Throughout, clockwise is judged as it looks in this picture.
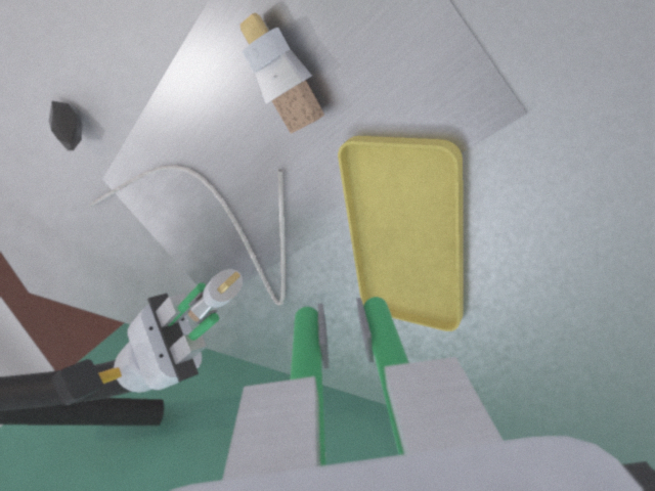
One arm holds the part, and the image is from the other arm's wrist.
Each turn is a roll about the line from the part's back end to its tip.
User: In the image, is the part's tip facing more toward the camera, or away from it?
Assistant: toward

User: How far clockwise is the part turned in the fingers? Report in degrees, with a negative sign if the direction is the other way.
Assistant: -25

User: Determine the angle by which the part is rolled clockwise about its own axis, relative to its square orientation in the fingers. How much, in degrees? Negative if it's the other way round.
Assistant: -25
